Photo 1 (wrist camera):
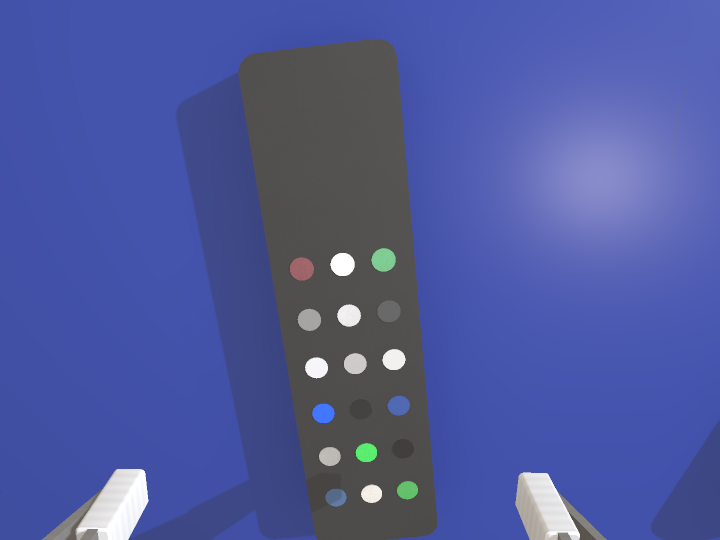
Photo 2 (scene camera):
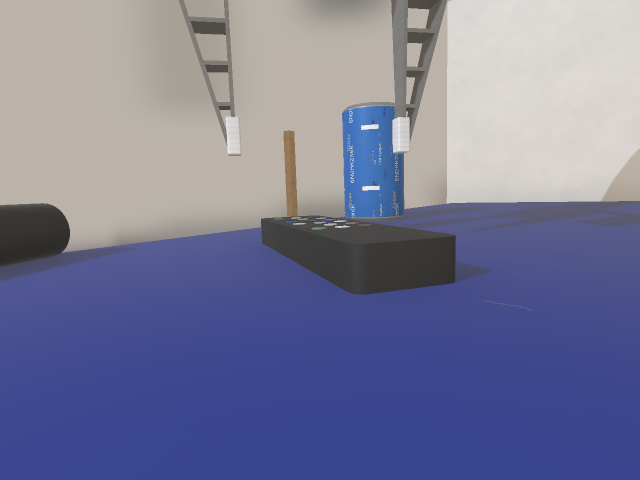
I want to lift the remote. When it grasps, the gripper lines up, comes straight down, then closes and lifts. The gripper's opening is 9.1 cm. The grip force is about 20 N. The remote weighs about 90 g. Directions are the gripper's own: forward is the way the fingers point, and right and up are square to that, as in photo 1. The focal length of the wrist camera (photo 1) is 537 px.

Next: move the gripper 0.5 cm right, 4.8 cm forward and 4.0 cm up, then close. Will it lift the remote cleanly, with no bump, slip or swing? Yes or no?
Yes
